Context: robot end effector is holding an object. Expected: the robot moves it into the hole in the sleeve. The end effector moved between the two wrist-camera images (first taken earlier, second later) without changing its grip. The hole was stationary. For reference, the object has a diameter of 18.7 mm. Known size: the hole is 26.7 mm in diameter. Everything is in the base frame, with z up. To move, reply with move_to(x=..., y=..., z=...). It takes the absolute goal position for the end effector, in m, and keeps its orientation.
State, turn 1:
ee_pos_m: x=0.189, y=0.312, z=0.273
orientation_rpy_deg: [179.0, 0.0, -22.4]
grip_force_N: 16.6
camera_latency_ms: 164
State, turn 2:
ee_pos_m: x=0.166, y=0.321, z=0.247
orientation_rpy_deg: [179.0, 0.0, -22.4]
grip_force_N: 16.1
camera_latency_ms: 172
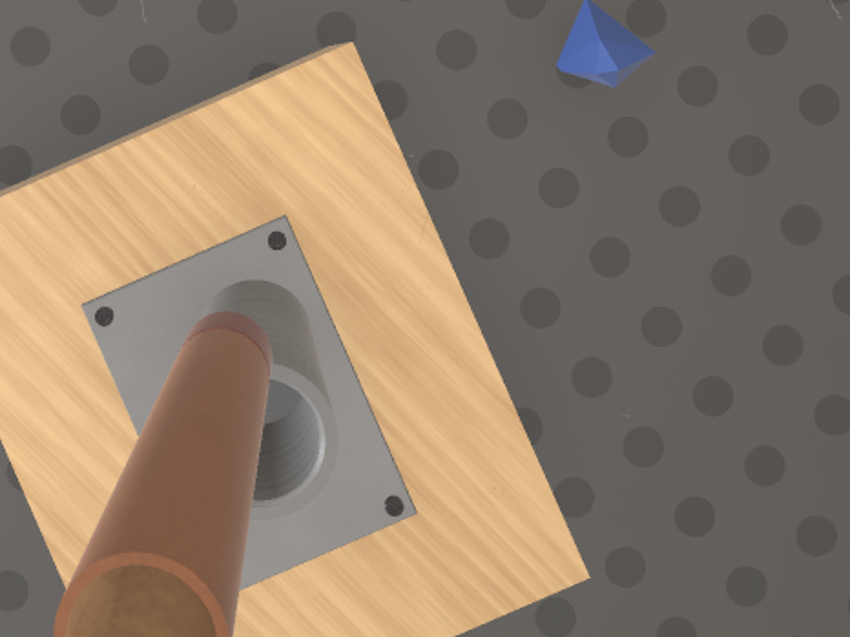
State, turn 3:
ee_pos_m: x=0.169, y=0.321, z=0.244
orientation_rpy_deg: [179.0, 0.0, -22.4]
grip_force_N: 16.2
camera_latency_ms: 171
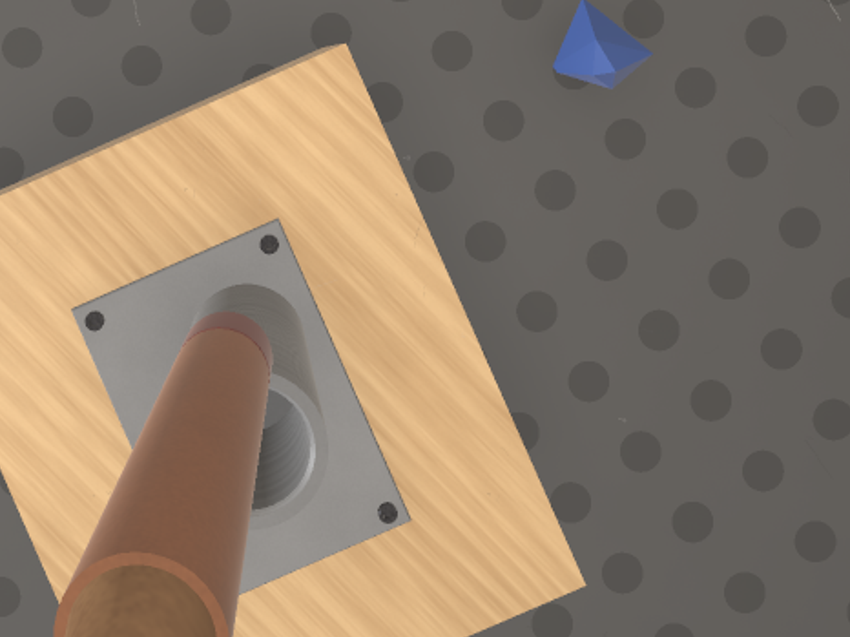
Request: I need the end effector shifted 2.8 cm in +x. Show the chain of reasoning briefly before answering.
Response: Now at x=0.169, y=0.321, z=0.244
Move by x=0.028, y=0.000, z=0.000
x: 0.169 + 0.028 = 0.197
y: 0.321 + 0.000 = 0.321
z: 0.244 + 0.000 = 0.244
Answer: move_to(x=0.197, y=0.321, z=0.244)
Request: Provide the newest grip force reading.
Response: 16.2 N
